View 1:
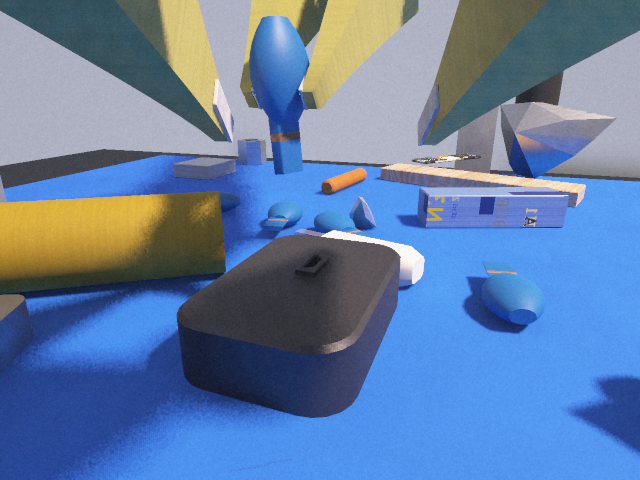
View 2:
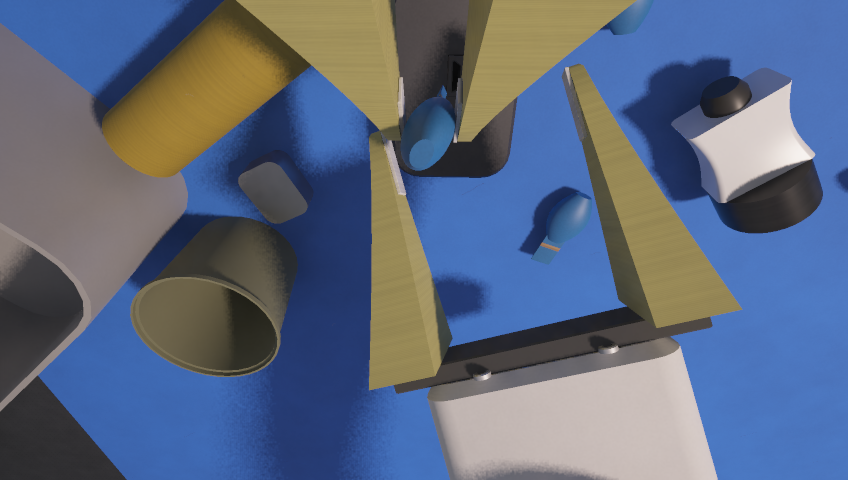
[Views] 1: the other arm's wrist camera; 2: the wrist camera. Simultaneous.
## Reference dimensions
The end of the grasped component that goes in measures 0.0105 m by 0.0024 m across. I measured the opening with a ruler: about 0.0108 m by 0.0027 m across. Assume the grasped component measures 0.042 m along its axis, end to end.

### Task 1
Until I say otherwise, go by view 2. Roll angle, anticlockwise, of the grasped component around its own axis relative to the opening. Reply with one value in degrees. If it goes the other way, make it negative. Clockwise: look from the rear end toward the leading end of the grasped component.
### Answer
-27

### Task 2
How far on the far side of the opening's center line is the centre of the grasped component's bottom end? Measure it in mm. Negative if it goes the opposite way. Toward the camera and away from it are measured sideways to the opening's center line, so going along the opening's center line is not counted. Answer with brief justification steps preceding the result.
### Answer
View 2: leading end at (438, 101), opening at (456, 77)
View 1: leading end at (291, 172), opening at (313, 261)
Let g be the gap along the axis, d the offset away from view 2's camera, and s the offset to the right in view 2
s ≈ -6.8 mm
In view 2 it looks 6.1 mm out along the axis: 0.27 g + 0.96 d + 0.07 s = 6.1
In view 1 it looks 26.3 mm out along the axis: 0.93 g - 0.37 d - 0.09 s = 26.3
Solving: g = 27.3 mm, d = -0.8 mm
=> -0.8

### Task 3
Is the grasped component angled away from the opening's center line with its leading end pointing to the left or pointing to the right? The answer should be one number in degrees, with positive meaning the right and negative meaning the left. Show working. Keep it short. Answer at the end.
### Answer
Leading end at (438, 101)
30 mm back along its center line: (427, 136)
If it were straight, that would be at (439, 139)
The difference has a component of 11.5 px to the left
At about 3.84 px/mm, that's 11.5 / 3.84 = 3.0 mm
Its rear end leans asin(3.0 / 30) = 6° that way, so its leading end points to the right
=> 6

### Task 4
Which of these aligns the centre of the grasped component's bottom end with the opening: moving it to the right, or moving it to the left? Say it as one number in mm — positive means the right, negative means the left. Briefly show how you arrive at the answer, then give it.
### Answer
Leading end at (438, 101), opening at (456, 77)
Gap along the axis ≈ 27.4 mm
Pushed straight in, it lands at (437, 76)
Its miss has a component of 18.7 px to the left
Scale that way ≈ 2.74 px/mm
Offset = 18.7 / 2.74 = 6.8 mm
=> 6.8

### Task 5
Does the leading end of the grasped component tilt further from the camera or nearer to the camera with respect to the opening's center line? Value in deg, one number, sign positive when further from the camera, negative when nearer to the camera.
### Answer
2

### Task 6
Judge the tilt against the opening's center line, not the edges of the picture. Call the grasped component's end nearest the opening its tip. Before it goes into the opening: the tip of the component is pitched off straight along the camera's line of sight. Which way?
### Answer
Away from the lens
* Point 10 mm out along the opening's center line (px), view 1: (313, 230)
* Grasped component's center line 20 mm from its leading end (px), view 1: (283, 101)
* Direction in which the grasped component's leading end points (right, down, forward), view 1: [0.09, 0.96, 0.27]
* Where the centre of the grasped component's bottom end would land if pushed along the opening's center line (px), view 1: (293, 258)
